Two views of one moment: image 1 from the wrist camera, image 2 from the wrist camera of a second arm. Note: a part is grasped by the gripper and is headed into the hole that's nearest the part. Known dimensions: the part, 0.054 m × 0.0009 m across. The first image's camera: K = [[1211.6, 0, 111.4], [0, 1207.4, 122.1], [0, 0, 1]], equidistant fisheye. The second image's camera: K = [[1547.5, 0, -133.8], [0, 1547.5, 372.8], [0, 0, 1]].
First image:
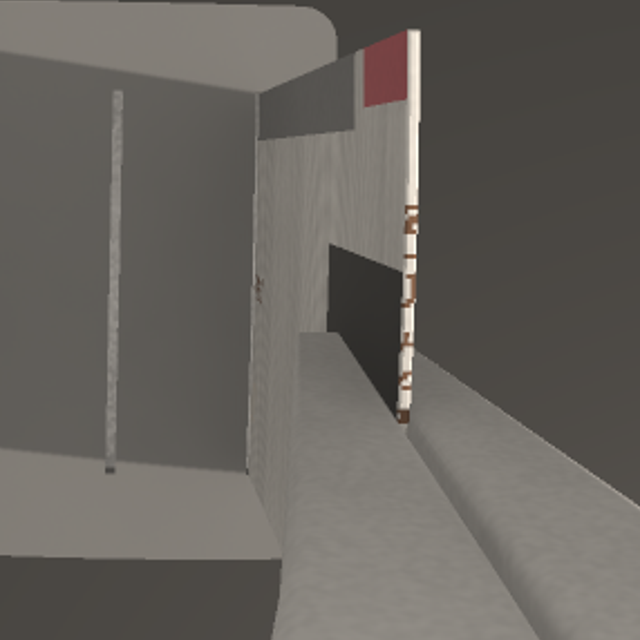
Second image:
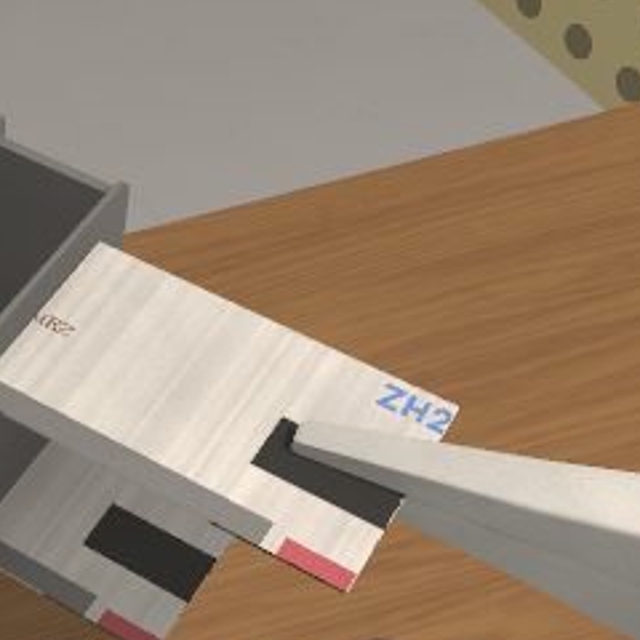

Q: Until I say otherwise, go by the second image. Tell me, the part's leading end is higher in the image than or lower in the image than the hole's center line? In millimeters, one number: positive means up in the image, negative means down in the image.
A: 0.0

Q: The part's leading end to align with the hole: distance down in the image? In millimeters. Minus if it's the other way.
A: 0.0

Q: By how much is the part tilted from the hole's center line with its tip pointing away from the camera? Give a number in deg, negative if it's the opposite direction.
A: 0
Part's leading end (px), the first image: (257, 286)
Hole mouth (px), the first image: (257, 286)
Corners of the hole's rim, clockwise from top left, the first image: (256, 99), (265, 99), (255, 468), (246, 468)
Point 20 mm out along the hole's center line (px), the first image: (276, 303)
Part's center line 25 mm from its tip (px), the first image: (282, 309)
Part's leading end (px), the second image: (36, 315)
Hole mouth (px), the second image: (35, 315)
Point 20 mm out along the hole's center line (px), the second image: (114, 354)
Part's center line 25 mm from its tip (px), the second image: (135, 364)
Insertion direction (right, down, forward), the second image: [-0.81, -0.44, 0.40]
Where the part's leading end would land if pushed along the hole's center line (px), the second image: (35, 315)
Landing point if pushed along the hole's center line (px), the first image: (257, 286)
